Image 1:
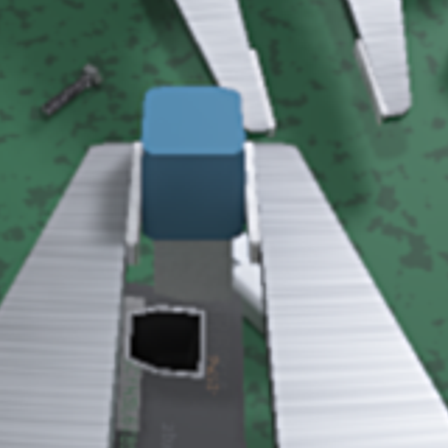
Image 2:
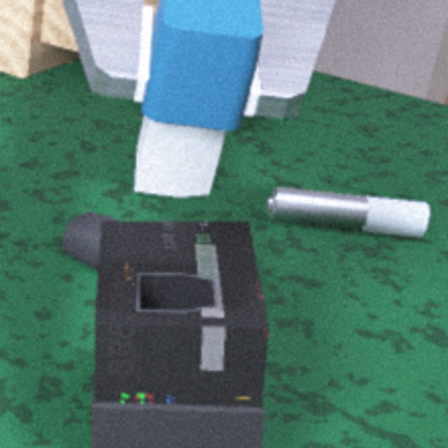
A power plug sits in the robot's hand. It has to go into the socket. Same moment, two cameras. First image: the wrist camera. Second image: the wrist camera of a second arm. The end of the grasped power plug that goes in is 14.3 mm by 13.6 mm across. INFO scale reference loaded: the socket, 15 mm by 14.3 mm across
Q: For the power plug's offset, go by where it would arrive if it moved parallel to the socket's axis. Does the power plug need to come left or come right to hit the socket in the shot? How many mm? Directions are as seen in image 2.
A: Right, 1.6 mm

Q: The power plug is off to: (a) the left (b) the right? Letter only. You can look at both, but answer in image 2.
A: a

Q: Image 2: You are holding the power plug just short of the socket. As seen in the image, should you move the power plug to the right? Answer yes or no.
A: Yes

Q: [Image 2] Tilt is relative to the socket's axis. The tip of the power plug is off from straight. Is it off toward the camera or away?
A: away

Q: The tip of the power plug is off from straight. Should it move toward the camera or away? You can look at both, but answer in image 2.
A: toward

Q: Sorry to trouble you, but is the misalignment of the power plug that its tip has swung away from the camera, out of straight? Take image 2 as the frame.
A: Yes

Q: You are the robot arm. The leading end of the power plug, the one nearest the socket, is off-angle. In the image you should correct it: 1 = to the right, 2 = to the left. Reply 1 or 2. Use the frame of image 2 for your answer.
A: 1

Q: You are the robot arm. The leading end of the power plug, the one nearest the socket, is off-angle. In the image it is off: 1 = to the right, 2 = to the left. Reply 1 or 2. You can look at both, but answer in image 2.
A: 2

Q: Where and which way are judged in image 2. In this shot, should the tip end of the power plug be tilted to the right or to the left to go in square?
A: It should be tilted to the right.
